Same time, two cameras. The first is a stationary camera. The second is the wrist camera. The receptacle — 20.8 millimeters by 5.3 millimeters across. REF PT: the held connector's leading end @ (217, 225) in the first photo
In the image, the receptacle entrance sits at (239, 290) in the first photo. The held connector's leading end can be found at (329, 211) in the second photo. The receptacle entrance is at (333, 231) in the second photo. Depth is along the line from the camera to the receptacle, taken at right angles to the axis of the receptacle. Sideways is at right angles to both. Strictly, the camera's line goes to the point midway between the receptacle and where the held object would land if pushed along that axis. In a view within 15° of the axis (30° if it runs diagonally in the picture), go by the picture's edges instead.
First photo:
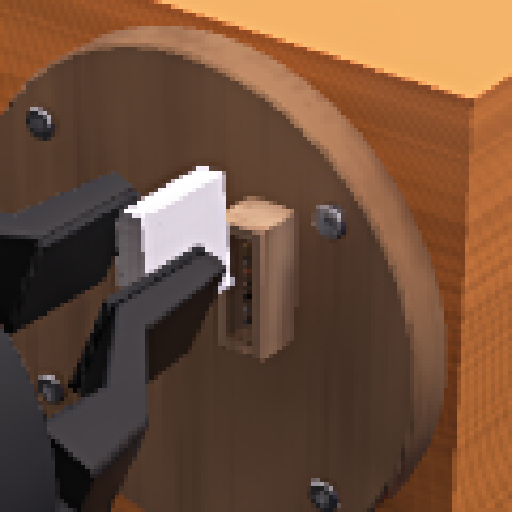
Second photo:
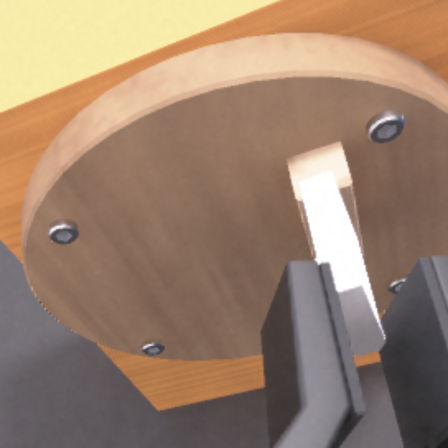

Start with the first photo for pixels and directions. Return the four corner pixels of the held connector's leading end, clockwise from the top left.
(201, 167), (224, 172), (233, 283), (209, 278)
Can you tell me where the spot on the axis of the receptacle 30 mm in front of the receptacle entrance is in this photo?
(133, 359)
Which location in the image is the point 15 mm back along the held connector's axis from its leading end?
(162, 257)
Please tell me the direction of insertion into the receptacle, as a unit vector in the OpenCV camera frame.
[0.57, -0.45, 0.68]
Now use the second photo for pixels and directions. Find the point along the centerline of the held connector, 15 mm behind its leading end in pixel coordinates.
(348, 282)
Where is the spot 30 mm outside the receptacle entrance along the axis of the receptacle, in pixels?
(368, 367)
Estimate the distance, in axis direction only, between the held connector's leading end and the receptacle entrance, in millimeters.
6.4
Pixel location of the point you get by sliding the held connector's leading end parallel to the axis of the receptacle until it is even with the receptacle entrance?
(322, 183)
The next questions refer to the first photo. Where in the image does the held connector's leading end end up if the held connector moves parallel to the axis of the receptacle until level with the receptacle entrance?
(239, 212)
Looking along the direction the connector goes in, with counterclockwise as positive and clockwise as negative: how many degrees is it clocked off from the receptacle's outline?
6°
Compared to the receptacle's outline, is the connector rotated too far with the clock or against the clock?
against
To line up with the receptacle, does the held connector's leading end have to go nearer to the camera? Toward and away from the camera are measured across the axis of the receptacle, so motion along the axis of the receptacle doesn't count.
No
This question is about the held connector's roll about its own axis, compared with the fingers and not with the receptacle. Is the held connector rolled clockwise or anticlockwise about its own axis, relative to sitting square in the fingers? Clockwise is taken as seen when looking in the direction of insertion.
Anticlockwise
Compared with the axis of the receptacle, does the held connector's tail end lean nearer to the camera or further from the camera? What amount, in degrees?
0 degrees
